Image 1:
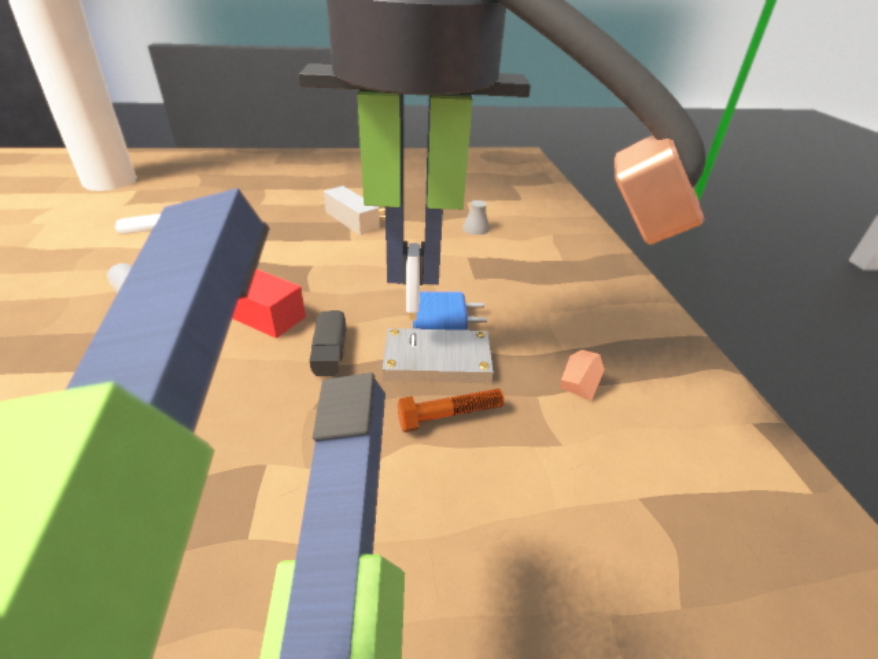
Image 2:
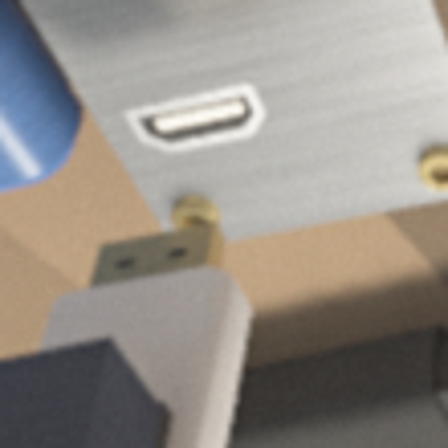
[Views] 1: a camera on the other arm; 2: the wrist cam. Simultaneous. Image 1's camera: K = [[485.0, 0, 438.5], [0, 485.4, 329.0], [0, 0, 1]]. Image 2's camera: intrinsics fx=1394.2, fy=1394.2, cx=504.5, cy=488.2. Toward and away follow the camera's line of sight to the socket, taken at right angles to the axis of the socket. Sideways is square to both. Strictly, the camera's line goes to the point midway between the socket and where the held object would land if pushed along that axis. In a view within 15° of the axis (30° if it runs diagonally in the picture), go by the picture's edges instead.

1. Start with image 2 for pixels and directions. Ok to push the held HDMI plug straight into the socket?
Yes. It's lined up and straight, so slide it straight in.
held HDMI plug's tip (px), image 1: (413, 314)
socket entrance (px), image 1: (413, 339)
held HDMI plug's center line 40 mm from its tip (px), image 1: (413, 263)
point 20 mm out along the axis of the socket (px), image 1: (413, 316)
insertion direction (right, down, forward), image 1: [-0.04, 0.79, 0.61]
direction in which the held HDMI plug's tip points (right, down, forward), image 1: [-0.04, 0.79, 0.61]
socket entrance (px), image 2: (198, 121)
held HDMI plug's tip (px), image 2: (167, 245)
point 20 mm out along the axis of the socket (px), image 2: (170, 236)
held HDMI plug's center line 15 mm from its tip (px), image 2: (142, 345)
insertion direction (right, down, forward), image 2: [0.03, -0.80, 0.60]
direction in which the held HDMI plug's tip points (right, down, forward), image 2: [0.03, -0.80, 0.60]
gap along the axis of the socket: 22 mm
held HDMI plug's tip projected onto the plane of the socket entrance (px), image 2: (198, 121)
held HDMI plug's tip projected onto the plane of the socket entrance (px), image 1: (413, 339)

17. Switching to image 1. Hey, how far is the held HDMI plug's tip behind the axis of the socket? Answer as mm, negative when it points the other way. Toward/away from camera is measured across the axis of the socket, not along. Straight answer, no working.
0

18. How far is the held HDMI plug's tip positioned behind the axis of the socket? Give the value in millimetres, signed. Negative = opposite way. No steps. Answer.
0
